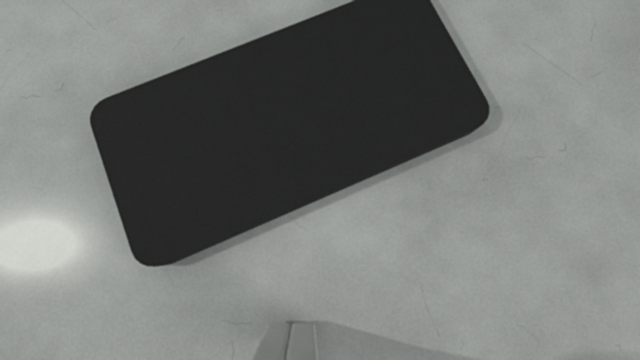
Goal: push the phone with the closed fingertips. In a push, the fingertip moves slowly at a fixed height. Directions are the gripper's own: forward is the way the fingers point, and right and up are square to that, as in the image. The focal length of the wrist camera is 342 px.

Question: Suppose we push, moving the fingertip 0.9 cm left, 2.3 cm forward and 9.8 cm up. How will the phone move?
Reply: It slides, and turns clockwise by about 30° (seen from above).
